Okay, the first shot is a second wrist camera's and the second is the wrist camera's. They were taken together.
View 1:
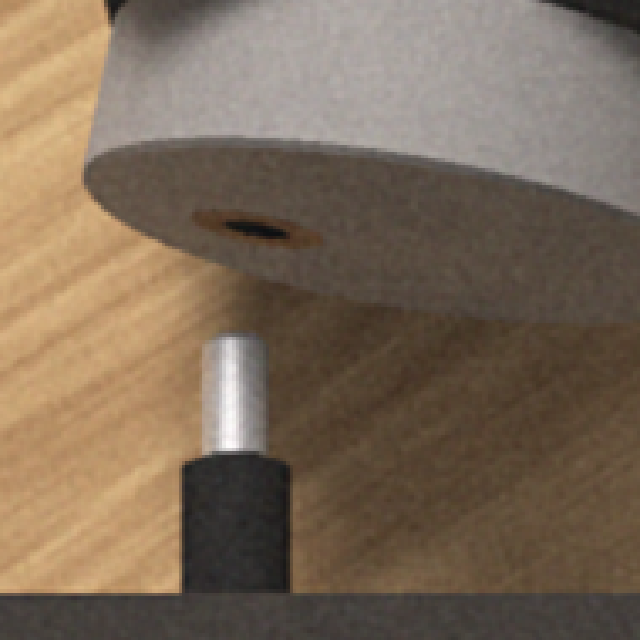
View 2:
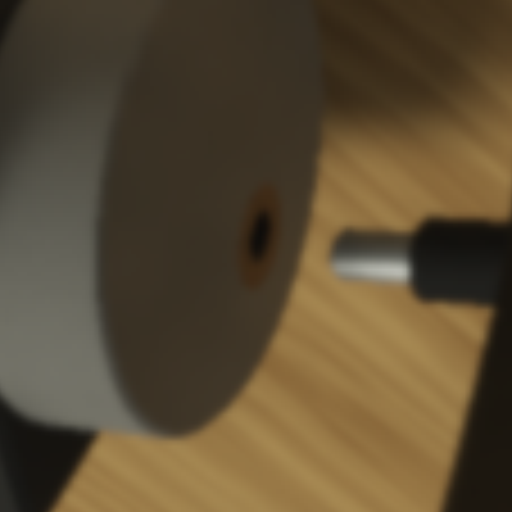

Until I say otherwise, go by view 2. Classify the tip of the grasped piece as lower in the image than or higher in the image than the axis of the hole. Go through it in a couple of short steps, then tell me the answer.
Tip at (338,252), hole at (260,236)
Gap along the axis ≈ 9.6 mm
Pushed straight in, it lands at (255,243)
Its miss has a component of 8.2 px toward the bottom of the picture
Scale that way ≈ 9.44 px/mm
Offset = 8.2 / 9.44 = 0.9 mm
Answer: Lower
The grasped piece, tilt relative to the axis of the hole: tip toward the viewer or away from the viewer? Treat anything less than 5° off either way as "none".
Away
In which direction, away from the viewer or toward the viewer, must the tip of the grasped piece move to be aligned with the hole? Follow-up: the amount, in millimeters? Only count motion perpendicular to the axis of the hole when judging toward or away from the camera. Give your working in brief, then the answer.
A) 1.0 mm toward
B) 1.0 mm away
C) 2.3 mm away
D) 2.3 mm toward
View 2: tip at (338,252), hole at (260,236)
View 1: tip at (235,338), hole at (256,229)
Let g be the gap along the axis, d the offset away from view 2's camera, and s the offset downward in view 2
s ≈ 0.9 mm
In view 2 it looks 8.6 mm out along the axis: 0.93 g + 0.38 d = 8.6
In view 1 it looks 0.0 mm across the axis (right is positive): -0.66 d - 0.75 s = 0.0
Solving: g = 9.7 mm, d = -1.0 mm
Answer: B
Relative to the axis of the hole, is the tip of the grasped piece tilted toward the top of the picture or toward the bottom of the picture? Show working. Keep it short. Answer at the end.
Tip at (338,252)
10 mm back along its center line: (419,258)
If it were straight, that would be at (427,262)
The difference has a component of 3.5 px toward the top of the picture
At about 9.77 px/mm, that's 3.5 / 9.77 = 0.4 mm
Its back end leans asin(0.4 / 10) = 2° that way, so its tip points toward the bottom of the picture
Answer: Down
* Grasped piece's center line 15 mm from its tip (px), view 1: (235,517)
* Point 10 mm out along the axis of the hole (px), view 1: (234,345)
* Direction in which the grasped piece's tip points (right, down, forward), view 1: [0.00, -0.95, 0.32]
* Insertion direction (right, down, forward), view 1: [0.18, -0.97, 0.18]
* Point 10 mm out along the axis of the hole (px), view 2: (345,245)
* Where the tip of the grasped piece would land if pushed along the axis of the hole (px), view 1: (256,226)
